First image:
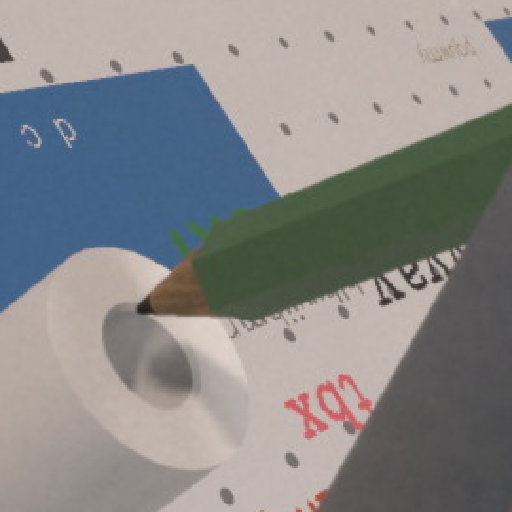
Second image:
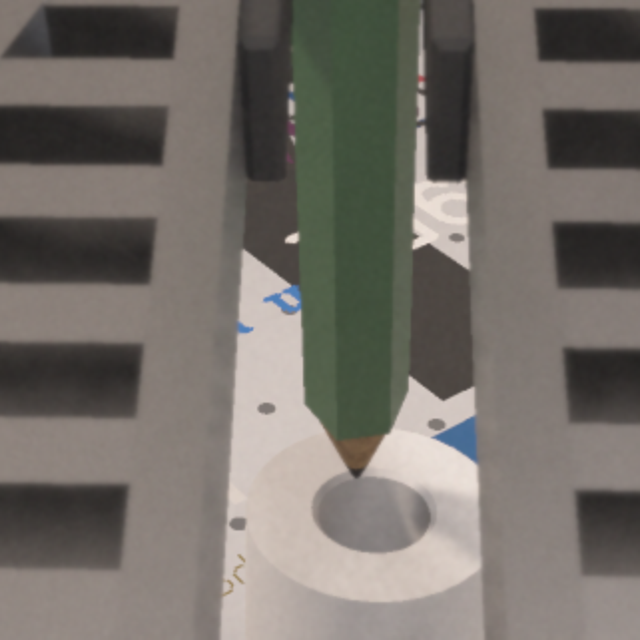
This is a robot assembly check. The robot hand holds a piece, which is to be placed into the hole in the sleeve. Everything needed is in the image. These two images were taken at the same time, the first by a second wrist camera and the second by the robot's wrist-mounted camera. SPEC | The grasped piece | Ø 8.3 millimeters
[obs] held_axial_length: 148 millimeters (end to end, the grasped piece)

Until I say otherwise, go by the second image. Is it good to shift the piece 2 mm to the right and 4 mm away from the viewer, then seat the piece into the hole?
No. That move goes the wrong way. Swing the piece's tail end 21 degrees away from the viewer, pivoting on its leading end. Move the piece 2 mm to the right and 4 mm toward the viewer. Then slide it straight in.
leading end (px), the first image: (139, 309)
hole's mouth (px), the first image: (152, 355)
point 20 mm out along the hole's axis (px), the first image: (332, 215)
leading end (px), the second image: (356, 473)
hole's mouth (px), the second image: (374, 509)
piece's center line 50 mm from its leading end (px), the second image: (356, 68)
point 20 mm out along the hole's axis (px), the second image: (382, 299)
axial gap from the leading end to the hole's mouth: 0 mm
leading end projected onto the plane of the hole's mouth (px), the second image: (356, 476)
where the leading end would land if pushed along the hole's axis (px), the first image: (136, 311)
